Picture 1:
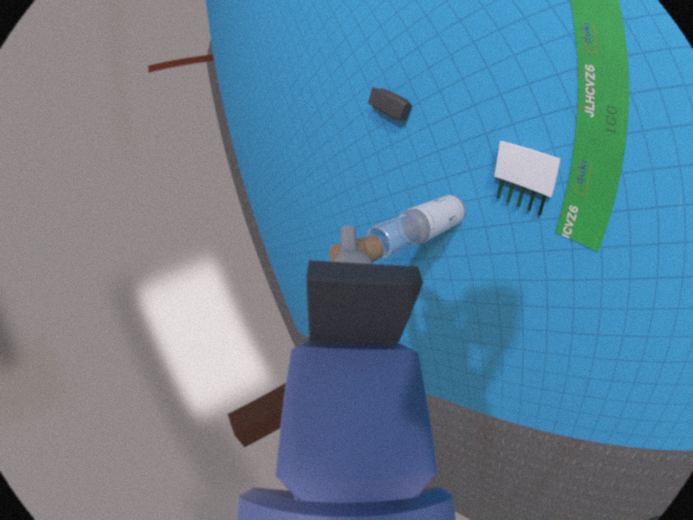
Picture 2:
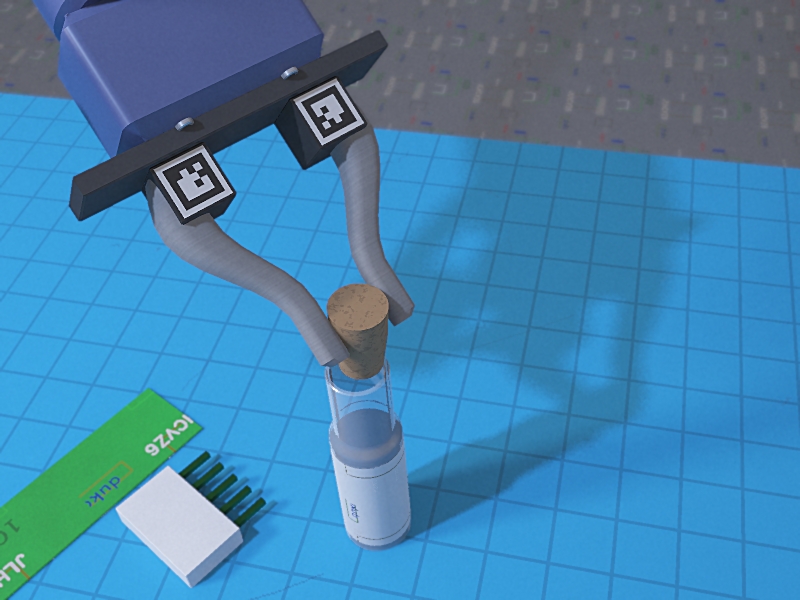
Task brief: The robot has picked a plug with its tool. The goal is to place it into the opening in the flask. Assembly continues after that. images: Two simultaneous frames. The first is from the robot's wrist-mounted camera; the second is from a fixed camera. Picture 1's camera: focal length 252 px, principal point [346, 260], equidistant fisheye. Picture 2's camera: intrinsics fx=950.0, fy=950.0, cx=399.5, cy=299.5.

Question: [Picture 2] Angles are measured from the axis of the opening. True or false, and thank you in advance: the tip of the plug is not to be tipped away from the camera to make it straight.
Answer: True
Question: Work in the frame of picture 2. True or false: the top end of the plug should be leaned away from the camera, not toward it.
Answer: True
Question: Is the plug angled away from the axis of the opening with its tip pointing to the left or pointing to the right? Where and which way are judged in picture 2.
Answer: Left
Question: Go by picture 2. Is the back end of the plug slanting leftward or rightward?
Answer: It slants rightward.
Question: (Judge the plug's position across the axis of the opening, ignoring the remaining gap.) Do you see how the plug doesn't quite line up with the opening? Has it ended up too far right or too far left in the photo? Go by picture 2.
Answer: It's ended up too far right.
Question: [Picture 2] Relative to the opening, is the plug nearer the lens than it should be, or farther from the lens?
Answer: Farther
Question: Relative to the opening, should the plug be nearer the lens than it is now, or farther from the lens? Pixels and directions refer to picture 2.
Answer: Nearer
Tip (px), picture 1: [375, 246]
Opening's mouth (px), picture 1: [378, 242]
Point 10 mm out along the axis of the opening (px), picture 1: [365, 248]
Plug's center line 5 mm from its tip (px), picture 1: [368, 249]
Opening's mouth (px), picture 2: [357, 369]
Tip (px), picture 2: [361, 361]
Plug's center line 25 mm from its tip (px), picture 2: [357, 307]
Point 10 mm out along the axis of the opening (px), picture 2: [354, 347]
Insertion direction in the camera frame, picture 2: [0.06, 0.69, 0.72]
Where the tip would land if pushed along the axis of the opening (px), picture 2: [361, 365]
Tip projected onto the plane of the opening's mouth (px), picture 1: [378, 245]
